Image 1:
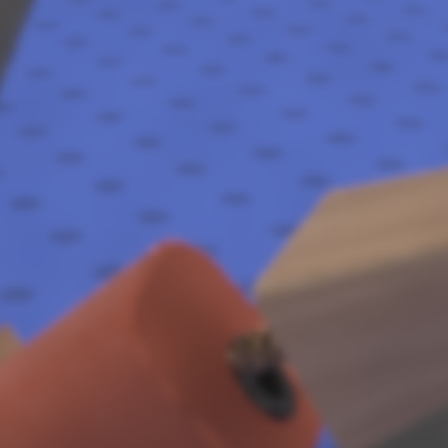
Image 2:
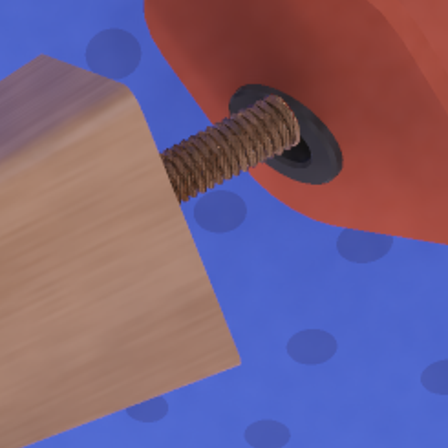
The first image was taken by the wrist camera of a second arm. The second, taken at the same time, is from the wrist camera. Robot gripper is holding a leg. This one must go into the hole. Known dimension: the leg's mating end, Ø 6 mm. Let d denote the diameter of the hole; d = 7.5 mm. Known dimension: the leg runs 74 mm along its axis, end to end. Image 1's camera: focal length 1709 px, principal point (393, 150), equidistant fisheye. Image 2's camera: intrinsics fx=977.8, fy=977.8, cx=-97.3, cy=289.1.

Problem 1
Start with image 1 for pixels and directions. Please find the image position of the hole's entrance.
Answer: (267, 375)

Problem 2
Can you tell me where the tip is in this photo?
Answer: (242, 354)

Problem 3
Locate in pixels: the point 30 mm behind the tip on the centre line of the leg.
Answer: (422, 305)

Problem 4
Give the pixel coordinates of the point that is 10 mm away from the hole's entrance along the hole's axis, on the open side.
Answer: (320, 340)

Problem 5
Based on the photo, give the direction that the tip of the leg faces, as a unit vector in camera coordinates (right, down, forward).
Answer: [-0.84, 0.28, 0.47]

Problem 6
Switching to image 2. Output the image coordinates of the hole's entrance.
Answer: (278, 140)

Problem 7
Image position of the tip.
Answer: (284, 119)

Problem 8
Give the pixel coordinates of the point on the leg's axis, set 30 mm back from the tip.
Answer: (21, 255)

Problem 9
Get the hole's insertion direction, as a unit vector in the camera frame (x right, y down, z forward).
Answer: [0.70, -0.71, 0.09]

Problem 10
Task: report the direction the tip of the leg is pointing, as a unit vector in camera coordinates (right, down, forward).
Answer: [0.89, -0.46, -0.03]

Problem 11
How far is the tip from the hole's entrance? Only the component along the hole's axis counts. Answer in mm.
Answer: 2 mm

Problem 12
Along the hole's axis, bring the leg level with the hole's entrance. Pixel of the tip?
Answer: (294, 108)

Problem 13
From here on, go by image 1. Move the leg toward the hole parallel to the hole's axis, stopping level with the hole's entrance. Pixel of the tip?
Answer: (234, 360)

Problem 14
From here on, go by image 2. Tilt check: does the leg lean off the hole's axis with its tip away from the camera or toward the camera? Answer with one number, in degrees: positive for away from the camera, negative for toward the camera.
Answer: -4

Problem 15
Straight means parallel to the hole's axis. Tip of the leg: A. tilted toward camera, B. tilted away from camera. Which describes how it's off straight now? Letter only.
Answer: A

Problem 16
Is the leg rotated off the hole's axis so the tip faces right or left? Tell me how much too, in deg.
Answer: Right, 19°

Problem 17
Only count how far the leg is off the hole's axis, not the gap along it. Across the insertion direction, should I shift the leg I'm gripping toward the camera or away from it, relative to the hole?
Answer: I should shift it away from the camera.

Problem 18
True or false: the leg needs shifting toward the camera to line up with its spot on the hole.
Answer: False

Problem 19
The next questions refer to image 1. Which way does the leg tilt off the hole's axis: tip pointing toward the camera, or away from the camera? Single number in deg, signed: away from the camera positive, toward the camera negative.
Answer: 11
